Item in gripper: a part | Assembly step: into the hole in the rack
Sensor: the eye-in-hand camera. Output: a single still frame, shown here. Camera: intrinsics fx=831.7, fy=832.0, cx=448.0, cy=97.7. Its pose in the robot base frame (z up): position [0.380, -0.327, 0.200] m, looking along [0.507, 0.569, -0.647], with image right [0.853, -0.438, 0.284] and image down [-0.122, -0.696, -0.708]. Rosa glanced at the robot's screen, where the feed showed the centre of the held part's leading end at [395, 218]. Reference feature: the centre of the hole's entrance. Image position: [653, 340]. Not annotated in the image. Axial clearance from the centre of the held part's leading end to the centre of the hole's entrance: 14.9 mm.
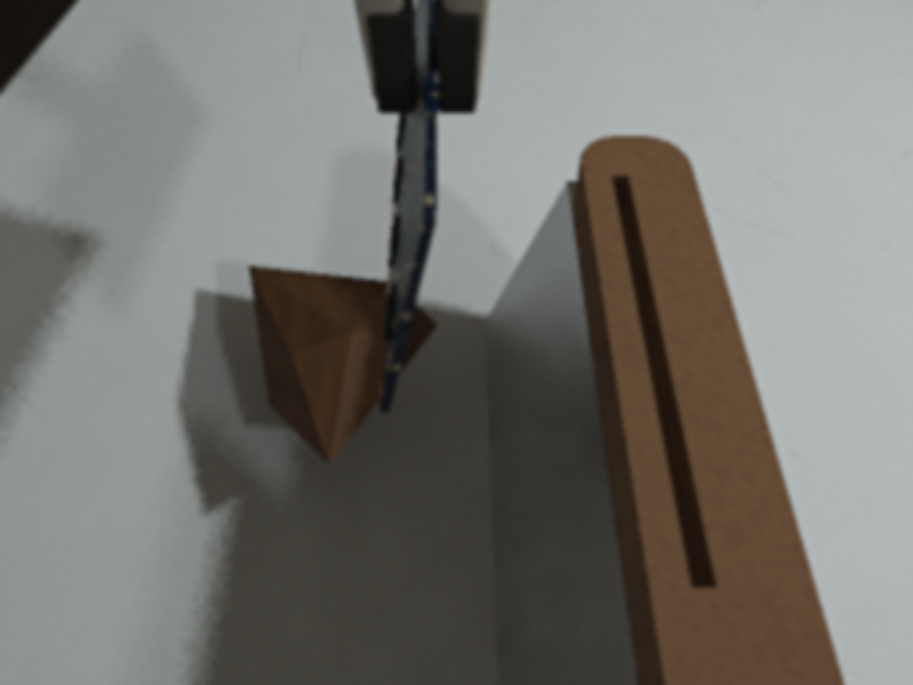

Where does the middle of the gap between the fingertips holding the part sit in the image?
[427, 91]
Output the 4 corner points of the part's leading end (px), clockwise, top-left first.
[399, 94], [406, 95], [390, 403], [379, 402]
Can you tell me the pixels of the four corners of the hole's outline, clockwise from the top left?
[611, 174], [628, 174], [717, 588], [691, 588]
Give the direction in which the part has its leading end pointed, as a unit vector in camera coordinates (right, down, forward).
[-0.18, 0.78, 0.59]
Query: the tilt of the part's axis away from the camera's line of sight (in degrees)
45
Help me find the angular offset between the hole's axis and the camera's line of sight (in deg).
34
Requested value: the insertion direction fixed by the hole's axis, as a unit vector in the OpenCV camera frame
[0.00, 0.74, 0.67]
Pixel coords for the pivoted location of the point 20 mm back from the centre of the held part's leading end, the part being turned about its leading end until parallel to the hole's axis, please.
[390, 142]
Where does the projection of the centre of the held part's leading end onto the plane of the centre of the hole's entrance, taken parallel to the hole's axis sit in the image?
[398, 267]
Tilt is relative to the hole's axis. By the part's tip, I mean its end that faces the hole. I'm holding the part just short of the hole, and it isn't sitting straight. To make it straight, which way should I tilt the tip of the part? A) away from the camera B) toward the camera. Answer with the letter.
A
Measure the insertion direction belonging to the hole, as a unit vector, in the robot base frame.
[0.25, -0.13, -0.96]
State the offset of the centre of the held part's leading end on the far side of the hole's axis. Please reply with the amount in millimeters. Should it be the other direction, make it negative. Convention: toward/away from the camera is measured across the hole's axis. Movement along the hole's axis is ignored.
8.8
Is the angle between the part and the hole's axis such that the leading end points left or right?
Left
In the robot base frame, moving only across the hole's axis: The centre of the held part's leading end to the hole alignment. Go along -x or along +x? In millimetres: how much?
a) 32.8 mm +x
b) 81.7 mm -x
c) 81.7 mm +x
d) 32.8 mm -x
a
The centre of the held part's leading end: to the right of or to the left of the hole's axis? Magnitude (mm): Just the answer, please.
48.9 mm left
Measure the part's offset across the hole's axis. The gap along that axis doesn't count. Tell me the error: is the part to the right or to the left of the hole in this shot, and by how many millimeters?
To the left, 48.9 millimeters
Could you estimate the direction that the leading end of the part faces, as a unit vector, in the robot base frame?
[0.05, -0.13, -0.99]
